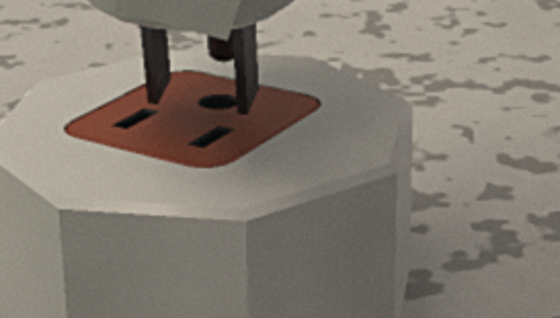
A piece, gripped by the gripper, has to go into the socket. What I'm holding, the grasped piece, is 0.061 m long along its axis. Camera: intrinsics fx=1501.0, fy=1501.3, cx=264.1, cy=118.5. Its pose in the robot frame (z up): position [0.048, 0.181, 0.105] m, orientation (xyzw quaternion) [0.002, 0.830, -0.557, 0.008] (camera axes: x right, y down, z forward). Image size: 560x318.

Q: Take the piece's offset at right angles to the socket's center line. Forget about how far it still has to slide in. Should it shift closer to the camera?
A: Yes
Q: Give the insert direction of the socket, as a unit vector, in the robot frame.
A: [0.00, 0.00, -1.00]
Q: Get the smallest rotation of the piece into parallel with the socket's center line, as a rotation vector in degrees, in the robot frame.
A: [13, -1, 0]
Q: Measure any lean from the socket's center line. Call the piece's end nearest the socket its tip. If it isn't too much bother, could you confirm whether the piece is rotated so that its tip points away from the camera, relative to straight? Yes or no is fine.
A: Yes
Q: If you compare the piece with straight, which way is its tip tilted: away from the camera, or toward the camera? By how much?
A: Away from the camera, 13 degrees
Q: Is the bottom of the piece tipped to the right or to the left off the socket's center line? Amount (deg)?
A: 2° right
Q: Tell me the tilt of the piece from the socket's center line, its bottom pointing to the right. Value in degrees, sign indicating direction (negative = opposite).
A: 2
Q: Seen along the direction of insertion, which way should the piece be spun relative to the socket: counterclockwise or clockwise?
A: It should be spun clockwise.
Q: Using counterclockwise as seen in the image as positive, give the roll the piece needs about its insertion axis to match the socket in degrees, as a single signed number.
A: -18
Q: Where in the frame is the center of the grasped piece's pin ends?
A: [213, 77]
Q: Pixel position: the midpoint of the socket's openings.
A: [194, 115]
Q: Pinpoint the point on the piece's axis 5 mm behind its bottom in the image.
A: [211, 47]
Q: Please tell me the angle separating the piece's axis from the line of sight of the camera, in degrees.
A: 56
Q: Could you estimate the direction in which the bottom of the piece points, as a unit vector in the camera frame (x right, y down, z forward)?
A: [0.04, 0.81, 0.58]
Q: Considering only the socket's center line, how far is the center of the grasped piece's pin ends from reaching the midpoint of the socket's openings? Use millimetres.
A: 3.8 mm
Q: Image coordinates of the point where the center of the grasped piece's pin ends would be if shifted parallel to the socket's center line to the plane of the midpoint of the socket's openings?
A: [214, 102]
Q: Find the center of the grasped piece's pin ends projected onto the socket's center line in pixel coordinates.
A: [193, 89]
